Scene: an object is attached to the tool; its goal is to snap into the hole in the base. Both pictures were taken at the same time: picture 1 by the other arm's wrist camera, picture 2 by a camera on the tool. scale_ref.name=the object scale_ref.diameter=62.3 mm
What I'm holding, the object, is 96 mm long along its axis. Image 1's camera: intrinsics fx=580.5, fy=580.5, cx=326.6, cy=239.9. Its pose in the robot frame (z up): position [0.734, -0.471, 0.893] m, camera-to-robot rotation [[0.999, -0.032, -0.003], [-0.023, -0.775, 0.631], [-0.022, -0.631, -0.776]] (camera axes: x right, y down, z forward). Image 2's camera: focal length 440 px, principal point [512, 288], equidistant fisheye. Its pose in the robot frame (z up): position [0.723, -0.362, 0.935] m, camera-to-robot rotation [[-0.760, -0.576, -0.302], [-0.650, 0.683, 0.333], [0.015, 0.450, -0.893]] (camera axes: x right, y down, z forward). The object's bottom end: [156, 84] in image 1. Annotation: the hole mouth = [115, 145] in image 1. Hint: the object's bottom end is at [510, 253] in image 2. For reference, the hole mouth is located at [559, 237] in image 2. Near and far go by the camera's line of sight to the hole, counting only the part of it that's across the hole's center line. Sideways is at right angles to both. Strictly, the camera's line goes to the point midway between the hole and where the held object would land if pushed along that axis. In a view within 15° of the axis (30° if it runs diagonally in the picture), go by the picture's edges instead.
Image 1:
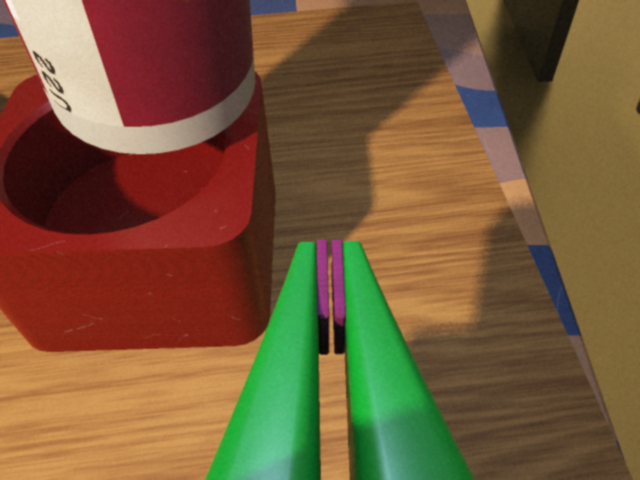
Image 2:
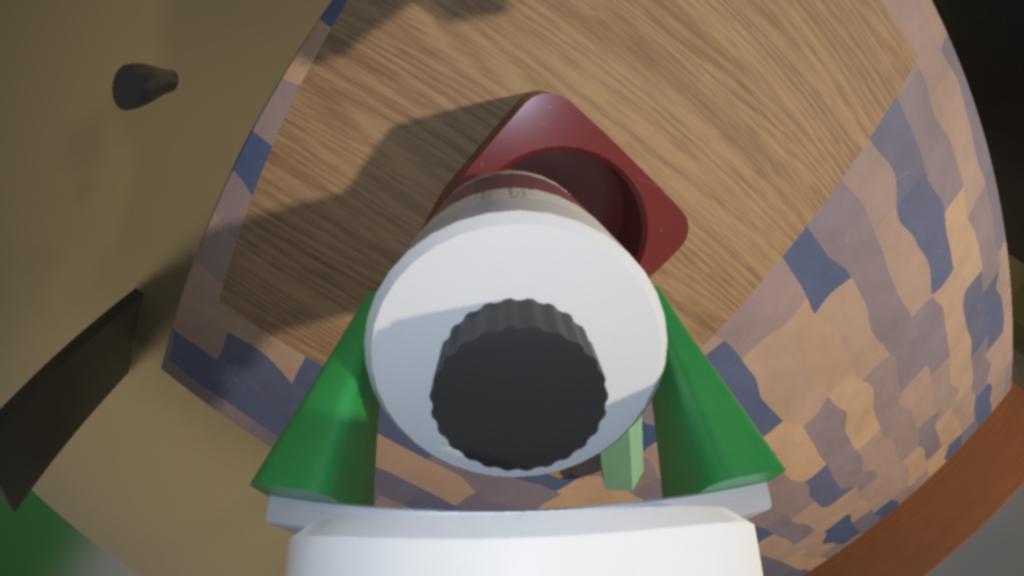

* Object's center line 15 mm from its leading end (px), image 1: [146, 45]
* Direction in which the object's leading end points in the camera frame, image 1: [-0.05, 0.56, 0.83]
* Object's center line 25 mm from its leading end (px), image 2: [511, 275]
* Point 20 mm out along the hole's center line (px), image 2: [566, 257]
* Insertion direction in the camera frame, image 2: [-0.01, -0.45, 0.89]
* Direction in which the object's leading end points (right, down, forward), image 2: [-0.02, -0.35, 0.94]
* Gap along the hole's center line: 12.0 mm
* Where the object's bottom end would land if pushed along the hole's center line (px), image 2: [509, 242]
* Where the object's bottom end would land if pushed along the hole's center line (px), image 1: [165, 115]
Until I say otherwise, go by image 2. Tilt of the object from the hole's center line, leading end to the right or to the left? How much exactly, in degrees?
1° left
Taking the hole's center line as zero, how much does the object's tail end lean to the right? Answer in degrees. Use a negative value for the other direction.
+1
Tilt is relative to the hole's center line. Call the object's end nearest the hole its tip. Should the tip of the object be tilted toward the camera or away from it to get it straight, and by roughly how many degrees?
Toward the camera, 6°
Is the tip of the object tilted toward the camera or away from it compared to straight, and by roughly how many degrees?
Away from the camera, 6°
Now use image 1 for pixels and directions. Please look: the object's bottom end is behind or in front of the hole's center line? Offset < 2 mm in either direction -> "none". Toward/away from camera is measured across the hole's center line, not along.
Behind
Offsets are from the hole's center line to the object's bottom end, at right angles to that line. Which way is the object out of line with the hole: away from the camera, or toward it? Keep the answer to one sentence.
It is out of line away from the camera.
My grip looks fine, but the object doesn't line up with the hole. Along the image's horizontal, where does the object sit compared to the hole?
To the right of it.
